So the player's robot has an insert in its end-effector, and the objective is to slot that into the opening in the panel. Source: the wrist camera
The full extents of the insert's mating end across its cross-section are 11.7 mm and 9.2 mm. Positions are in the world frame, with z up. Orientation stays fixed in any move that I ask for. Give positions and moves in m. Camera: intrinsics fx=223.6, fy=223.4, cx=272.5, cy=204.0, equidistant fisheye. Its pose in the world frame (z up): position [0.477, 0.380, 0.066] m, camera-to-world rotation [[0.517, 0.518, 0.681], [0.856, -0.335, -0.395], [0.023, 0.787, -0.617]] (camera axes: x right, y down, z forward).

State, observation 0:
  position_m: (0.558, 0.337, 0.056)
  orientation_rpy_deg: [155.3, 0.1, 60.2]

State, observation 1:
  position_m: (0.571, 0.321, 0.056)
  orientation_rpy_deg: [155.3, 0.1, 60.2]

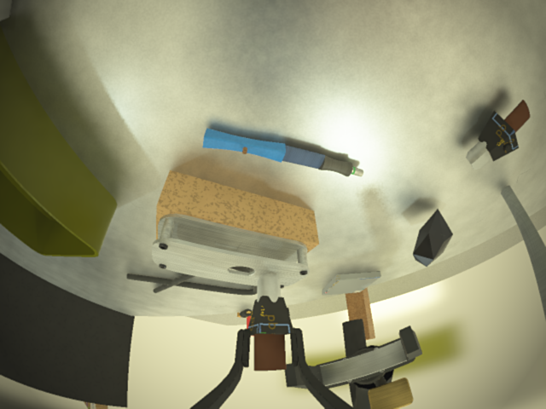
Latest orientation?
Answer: [155.3, 0.1, 60.2]
